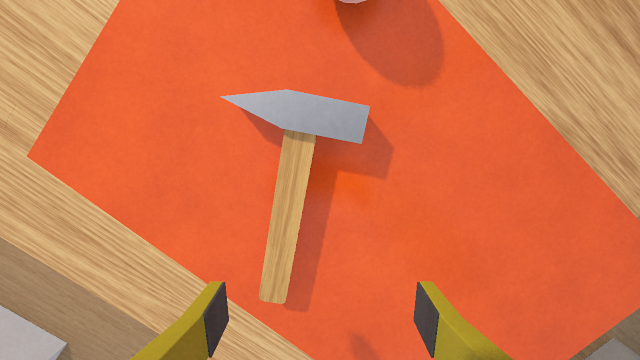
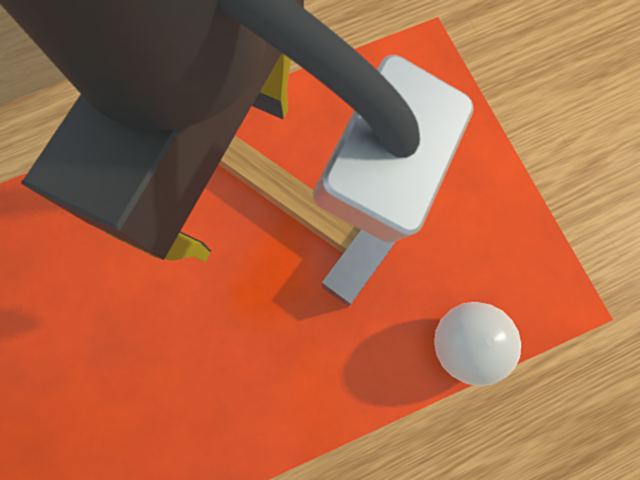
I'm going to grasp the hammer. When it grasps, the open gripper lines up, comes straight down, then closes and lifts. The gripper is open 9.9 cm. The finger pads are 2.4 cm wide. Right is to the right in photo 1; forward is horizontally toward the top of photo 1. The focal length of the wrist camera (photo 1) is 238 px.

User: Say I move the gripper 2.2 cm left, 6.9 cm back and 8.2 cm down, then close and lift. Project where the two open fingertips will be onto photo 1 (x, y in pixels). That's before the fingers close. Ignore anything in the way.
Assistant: (243, 302) and (350, 302)

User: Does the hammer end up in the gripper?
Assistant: No.

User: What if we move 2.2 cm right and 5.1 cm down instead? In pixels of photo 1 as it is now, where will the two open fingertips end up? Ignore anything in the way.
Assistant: (283, 251) and (417, 251)

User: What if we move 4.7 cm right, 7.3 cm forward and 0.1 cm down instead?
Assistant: (315, 163) and (529, 163)

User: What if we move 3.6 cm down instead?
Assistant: (247, 263) and (394, 262)

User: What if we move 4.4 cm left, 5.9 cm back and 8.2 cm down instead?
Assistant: (219, 292) and (327, 292)

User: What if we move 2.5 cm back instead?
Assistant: (231, 339) and (410, 339)

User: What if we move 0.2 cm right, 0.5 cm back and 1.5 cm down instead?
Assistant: (241, 291) and (408, 291)

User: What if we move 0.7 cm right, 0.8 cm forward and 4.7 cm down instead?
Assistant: (261, 244) and (400, 244)

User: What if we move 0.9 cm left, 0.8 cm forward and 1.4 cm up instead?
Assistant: (195, 308) and (408, 308)
